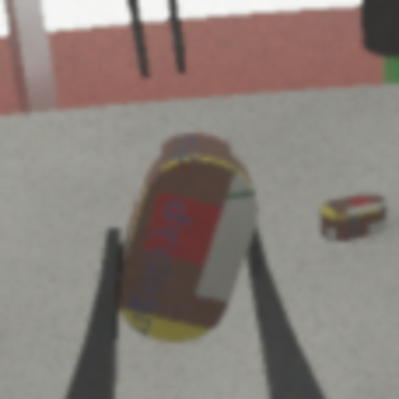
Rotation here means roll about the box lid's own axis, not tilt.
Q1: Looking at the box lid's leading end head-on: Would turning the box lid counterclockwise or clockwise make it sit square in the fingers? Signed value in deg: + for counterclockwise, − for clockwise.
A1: -19

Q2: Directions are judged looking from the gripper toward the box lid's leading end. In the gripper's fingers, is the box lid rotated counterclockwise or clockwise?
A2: Clockwise

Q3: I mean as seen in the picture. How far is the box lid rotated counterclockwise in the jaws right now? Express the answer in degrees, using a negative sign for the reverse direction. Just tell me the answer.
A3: -19
